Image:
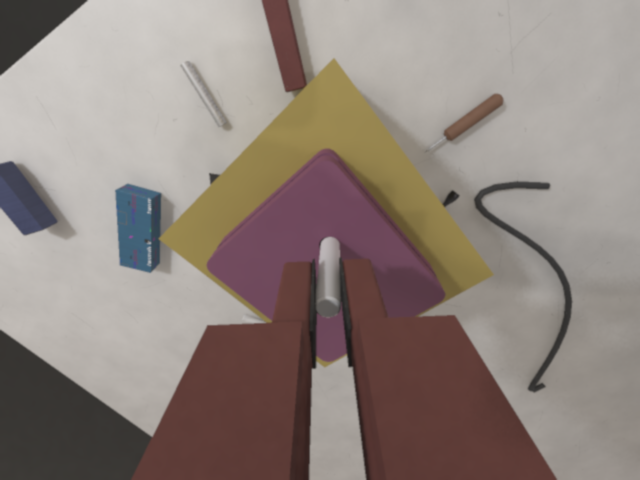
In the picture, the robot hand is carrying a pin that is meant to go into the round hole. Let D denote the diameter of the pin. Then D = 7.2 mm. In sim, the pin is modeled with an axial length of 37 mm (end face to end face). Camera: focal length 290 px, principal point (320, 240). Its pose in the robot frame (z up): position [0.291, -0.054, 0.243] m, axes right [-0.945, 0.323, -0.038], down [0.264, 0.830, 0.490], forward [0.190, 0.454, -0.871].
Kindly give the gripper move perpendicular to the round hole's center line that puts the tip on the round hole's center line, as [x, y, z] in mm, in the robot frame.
[0.7, 0.3, 0.0]
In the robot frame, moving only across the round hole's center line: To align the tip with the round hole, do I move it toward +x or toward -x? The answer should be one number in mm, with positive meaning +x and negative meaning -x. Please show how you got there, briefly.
Move to the right ≈ -0.5 mm, along [-0.95, 0.32, 0.00]
Move away from the viewer ≈ 0.5 mm, along [0.32, 0.95, 0.00]
x: -0.5 × -0.95 + 0.5 × 0.32 = 0.6 mm
Final answer: 0.6
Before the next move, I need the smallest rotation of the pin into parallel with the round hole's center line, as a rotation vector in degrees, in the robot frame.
[-3, 0, 0]
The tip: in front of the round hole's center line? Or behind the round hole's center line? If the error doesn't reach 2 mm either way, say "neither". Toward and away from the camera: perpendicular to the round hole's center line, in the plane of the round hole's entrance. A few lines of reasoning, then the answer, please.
Tip at (330, 244), round hole at (328, 245)
Gap along the axis ≈ 0.3 mm
Pushed straight in, it lands at (330, 244)
Its miss has a component of 1.1 px toward the viewer
Scale that way ≈ 2.25 px/mm
Offset = 1.1 / 2.25 = 0.5 mm
Final answer: neither
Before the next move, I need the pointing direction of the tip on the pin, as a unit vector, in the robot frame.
[0.00, 0.05, -1.00]
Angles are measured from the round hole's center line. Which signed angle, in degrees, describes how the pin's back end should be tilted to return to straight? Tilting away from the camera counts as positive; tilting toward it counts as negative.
+3°
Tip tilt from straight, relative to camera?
3° away from the camera.
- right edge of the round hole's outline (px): (338, 245)
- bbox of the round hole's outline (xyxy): [319, 236, 338, 253]
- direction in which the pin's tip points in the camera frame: [0.05, -0.45, 0.89]
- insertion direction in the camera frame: [0.04, -0.49, 0.87]
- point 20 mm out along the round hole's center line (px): (328, 276)
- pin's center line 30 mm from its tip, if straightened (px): (329, 296)
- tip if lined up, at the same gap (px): (328, 245)
